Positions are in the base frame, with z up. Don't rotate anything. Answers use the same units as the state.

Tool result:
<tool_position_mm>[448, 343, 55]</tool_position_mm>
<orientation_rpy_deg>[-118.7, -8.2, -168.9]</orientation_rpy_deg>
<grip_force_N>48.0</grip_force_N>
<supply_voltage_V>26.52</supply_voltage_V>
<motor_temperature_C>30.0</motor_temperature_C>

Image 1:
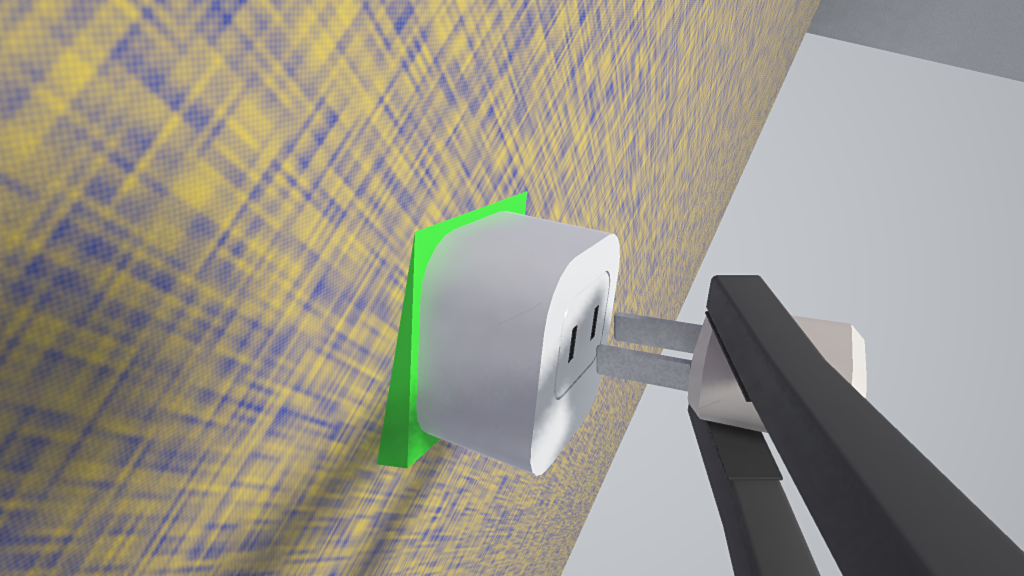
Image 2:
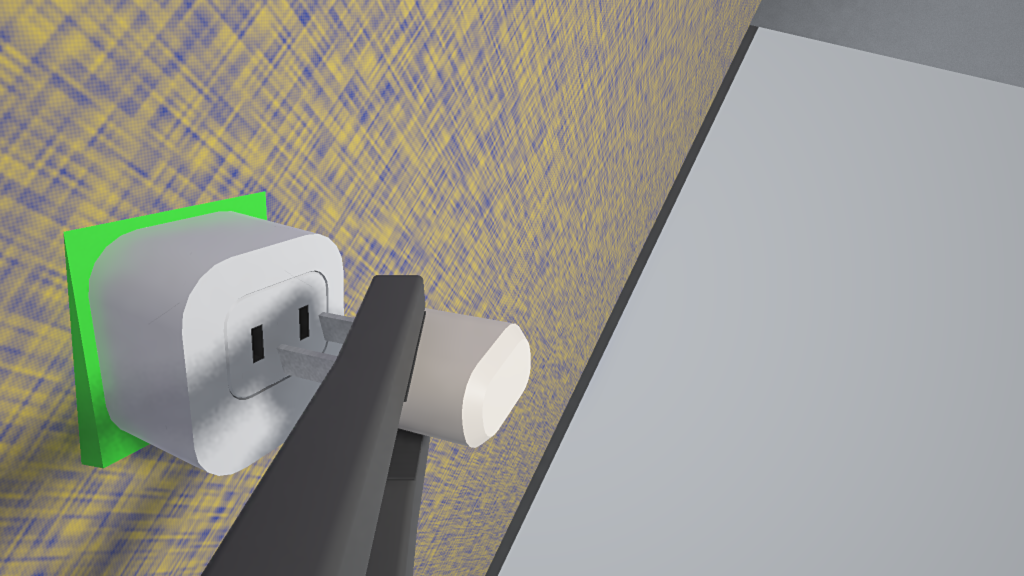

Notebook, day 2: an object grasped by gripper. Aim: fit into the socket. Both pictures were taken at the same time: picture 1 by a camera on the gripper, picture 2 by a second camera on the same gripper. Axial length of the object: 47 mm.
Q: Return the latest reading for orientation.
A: [-118.7, -8.2, -168.9]
